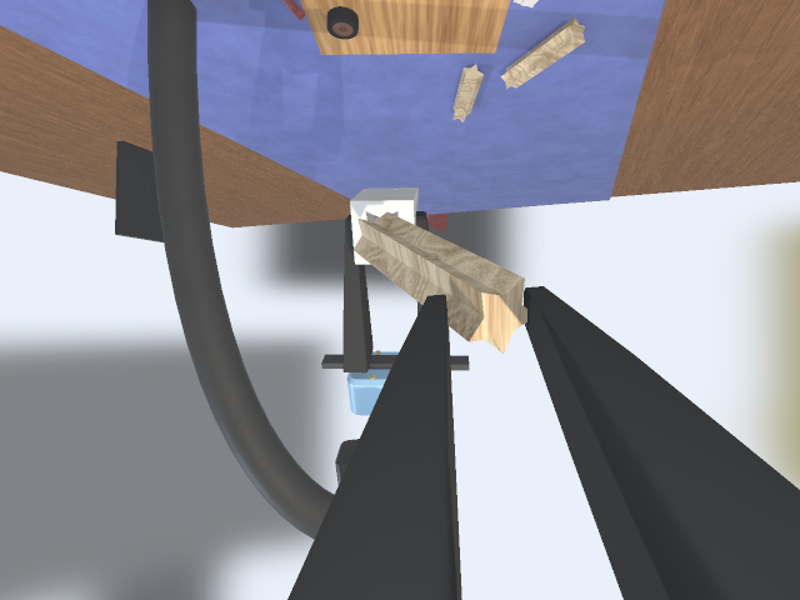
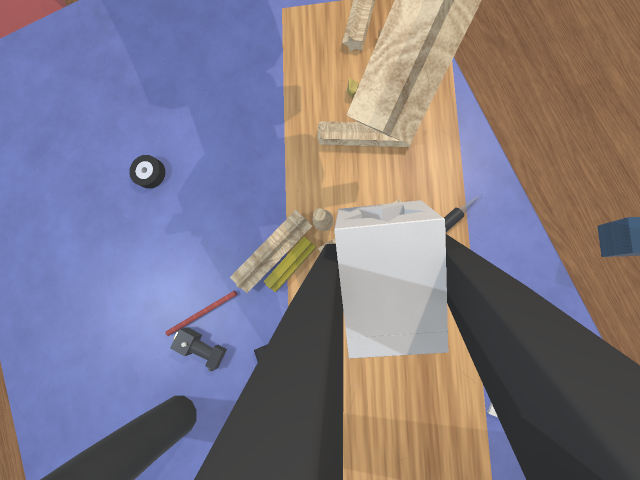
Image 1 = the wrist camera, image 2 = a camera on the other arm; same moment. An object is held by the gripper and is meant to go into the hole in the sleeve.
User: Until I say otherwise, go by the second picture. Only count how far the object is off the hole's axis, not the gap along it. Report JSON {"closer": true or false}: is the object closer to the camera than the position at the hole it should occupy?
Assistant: {"closer": false}
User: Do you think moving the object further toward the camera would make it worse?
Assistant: No
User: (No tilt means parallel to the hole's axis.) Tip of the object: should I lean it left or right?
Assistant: Right.
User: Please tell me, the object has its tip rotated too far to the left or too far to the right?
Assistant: Too far to the left.
